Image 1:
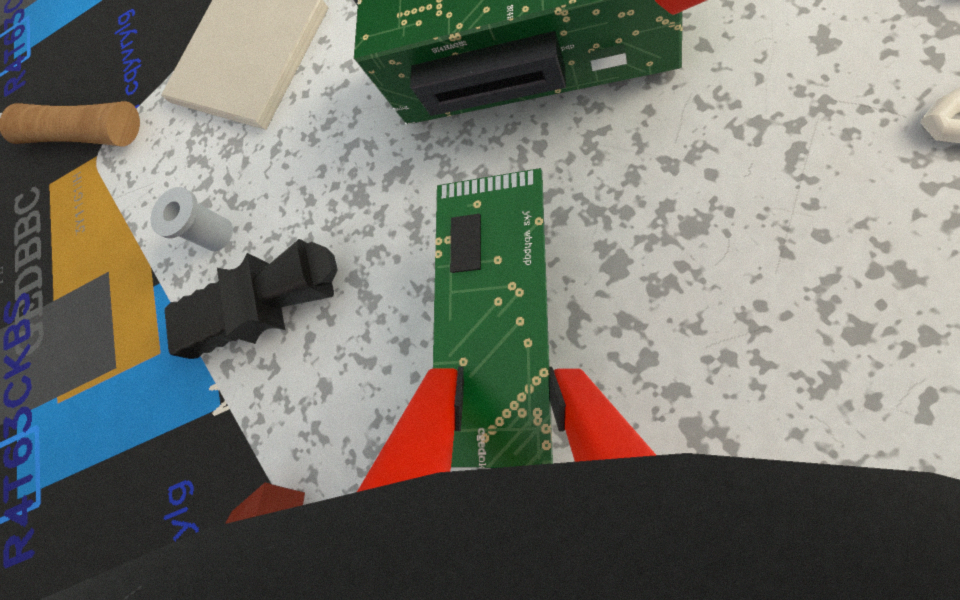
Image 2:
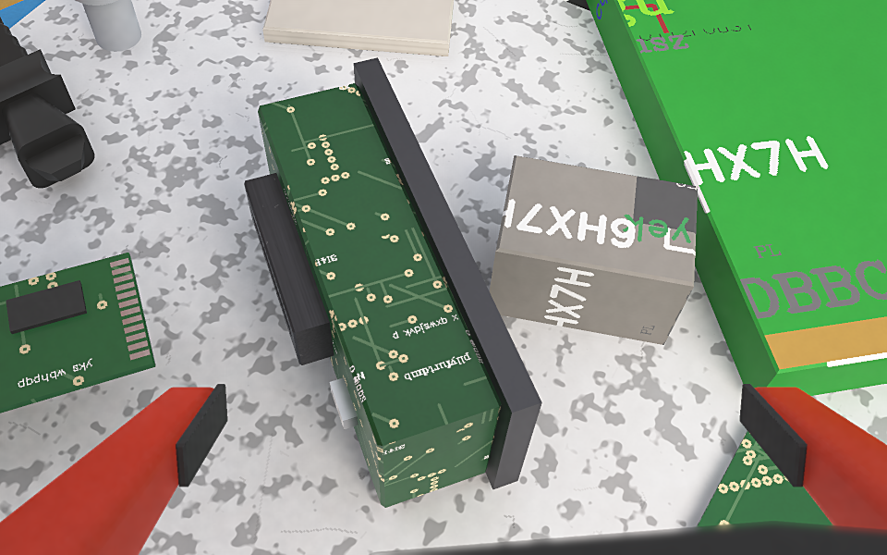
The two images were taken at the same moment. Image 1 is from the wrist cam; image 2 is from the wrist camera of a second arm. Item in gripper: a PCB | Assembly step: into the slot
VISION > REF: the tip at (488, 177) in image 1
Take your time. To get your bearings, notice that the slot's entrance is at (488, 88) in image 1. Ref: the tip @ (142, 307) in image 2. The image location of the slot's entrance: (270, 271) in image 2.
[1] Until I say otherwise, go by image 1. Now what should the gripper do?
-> It's lined up and straight, so slide it straight in.
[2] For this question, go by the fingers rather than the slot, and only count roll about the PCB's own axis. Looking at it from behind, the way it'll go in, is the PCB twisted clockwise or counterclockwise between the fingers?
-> counterclockwise
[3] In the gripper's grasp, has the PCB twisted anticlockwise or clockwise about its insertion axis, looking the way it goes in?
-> Anticlockwise
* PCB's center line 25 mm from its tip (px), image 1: (488, 274)
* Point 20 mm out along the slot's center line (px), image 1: (488, 157)
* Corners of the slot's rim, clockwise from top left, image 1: (434, 95), (541, 71), (544, 81), (439, 103)
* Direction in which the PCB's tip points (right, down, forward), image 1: [0.00, -0.96, 0.28]
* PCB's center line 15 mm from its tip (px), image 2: (62, 329)
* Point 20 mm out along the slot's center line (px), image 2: (171, 299)
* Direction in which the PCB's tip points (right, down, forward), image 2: [0.93, -0.28, 0.22]
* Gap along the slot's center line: 26 mm
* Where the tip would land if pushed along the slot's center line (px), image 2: (270, 271)
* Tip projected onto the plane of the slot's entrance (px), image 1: (487, 88)
